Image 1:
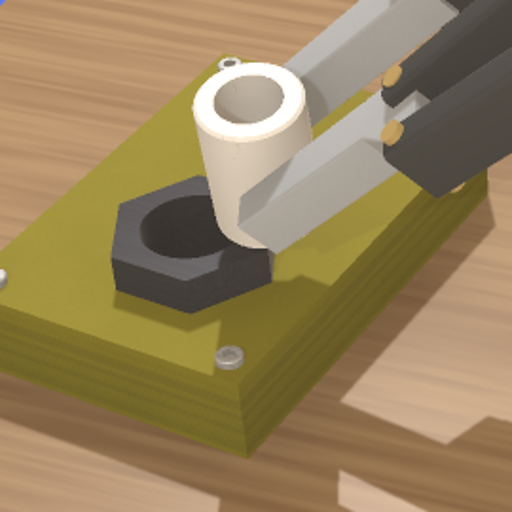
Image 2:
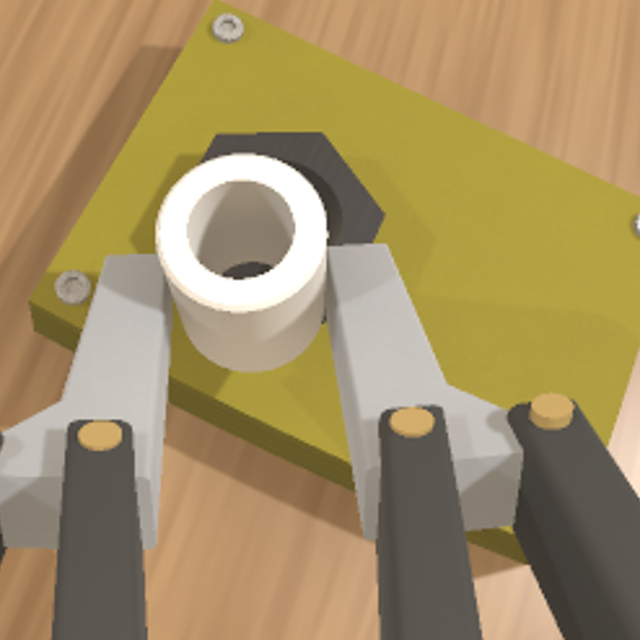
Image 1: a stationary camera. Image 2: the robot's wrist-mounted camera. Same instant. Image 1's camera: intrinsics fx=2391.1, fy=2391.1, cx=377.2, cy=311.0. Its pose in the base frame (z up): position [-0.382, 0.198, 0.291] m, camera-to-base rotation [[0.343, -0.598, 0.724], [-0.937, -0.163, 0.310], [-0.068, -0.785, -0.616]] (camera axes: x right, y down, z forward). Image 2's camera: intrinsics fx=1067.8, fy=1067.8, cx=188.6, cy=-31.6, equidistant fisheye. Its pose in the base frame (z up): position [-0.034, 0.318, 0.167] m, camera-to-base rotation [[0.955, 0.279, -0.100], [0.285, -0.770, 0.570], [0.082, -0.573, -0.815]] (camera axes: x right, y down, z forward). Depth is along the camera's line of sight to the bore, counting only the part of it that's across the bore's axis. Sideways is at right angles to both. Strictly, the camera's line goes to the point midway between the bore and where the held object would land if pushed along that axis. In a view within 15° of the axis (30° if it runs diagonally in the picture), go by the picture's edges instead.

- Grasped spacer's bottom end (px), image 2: x=252, y=303
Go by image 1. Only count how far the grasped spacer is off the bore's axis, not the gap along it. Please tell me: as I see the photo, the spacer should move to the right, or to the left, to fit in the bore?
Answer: To the left
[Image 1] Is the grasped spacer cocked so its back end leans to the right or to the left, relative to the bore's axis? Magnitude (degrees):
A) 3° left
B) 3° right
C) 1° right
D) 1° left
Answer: A
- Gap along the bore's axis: 8.3 mm
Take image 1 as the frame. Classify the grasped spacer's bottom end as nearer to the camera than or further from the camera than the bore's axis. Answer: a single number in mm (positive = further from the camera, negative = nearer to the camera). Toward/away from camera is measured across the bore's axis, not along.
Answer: -9.0
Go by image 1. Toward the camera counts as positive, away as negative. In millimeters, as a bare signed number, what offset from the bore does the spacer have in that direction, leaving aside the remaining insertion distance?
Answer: 9.0
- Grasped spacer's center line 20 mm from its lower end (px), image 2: x=245, y=257
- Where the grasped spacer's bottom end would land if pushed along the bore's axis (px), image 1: x=273, y=241
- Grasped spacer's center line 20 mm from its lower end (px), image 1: x=256, y=138
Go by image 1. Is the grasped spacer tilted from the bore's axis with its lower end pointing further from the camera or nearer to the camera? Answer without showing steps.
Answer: Further
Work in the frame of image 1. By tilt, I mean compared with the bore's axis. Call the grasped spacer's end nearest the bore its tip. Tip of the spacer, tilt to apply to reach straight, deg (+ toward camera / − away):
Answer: 10°
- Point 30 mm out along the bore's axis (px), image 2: x=310, y=141
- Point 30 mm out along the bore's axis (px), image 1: x=175, y=105
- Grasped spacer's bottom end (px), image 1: x=269, y=208
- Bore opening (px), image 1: x=192, y=226
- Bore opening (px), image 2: x=278, y=218
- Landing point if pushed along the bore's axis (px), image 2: x=245, y=318
